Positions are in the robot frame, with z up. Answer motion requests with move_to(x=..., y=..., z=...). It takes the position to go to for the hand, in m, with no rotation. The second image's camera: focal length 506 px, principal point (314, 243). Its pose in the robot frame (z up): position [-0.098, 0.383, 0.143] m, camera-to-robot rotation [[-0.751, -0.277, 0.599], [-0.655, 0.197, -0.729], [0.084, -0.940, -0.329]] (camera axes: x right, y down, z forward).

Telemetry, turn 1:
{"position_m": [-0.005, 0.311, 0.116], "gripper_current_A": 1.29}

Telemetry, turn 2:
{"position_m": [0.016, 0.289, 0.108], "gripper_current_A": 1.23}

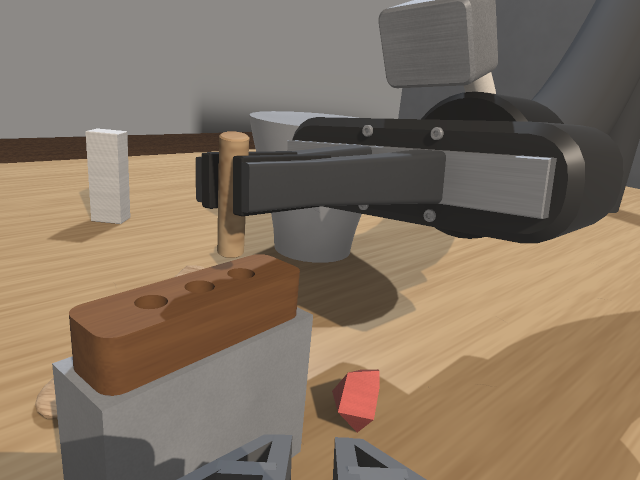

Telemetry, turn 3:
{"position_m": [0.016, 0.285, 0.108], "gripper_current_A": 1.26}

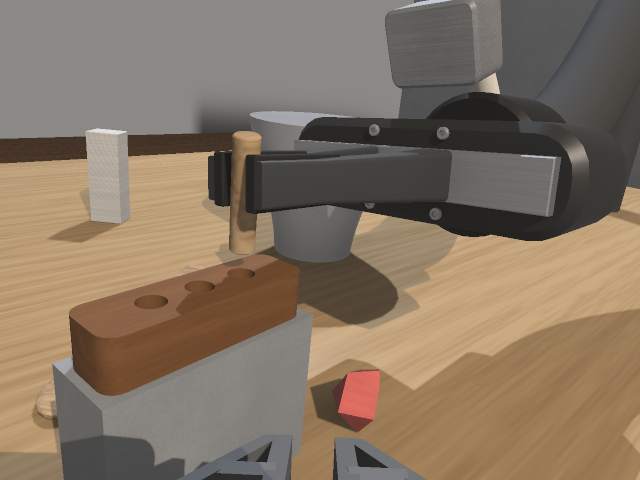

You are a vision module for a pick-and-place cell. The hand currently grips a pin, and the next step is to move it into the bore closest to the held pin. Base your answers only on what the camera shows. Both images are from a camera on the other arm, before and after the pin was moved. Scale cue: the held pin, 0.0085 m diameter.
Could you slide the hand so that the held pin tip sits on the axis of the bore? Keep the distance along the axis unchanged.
move_to(x=0.015, y=0.286, z=0.108)
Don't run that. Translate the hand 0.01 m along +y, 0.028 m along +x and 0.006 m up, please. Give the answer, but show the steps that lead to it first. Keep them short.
Now at [0.016, 0.285, 0.108]
Move by [0.028, 0.010, 0.006]
x: 0.016 + 0.028 = 0.044
y: 0.285 + 0.010 = 0.295
z: 0.108 + 0.006 = 0.114
=> move_to(x=0.044, y=0.295, z=0.114)
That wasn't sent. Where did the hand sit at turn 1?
[-0.005, 0.311, 0.116]
